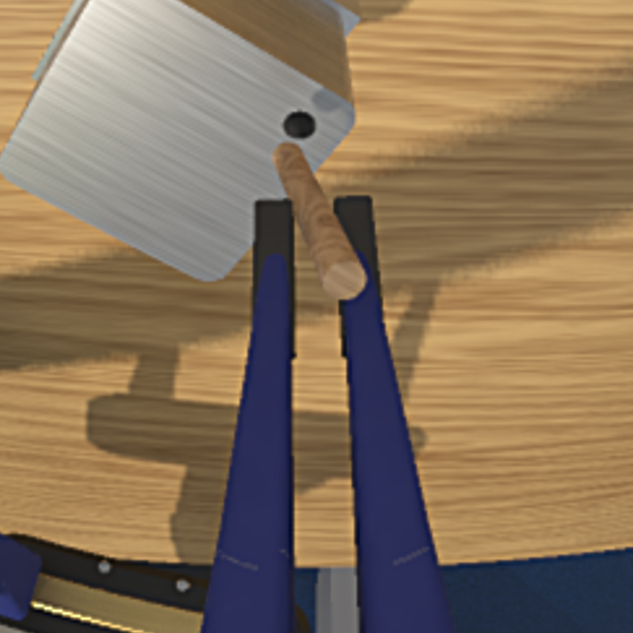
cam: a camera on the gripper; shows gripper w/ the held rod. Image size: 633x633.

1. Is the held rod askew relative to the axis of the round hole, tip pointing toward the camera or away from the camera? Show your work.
Tip at (287, 156)
50 mm back along its center line: (340, 272)
If it were straight, that would be at (287, 352)
The difference has a component of 66.6 px toward the camera
At about 4.94 px/mm, that's 66.6 / 4.94 = 13.5 mm
Its back end leans asin(13.5 / 50) = 16° that way, so its tip points away from the camera
Answer: Away
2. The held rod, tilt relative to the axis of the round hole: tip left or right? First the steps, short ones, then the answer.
Tip at (287, 156)
50 mm back along its center line: (340, 272)
If it were straight, that would be at (287, 352)
The difference has a component of 53.4 px right
At about 7.12 px/mm, that's 53.4 / 7.12 = 7.5 mm
Its back end leans asin(7.5 / 50) = 9° that way, so its tip points left
Answer: Left
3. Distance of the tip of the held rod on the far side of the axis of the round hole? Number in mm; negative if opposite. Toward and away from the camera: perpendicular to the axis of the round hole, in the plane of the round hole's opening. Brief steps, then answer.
Tip at (287, 156), round hole at (299, 125)
Gap along the axis ≈ 15.8 mm
Pushed straight in, it lands at (287, 112)
Its miss has a component of 12.9 px toward the camera
Scale that way ≈ 4.06 px/mm
Offset = 12.9 / 4.06 = 3.2 mm
Answer: -3.2
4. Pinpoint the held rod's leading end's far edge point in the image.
(288, 170)
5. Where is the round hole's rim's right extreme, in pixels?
(316, 125)
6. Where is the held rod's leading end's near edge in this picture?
(286, 141)
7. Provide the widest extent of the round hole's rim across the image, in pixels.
34 px
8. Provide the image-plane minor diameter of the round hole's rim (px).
28 px
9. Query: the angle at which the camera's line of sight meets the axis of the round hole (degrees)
33°
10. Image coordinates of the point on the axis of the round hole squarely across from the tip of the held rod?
(300, 169)
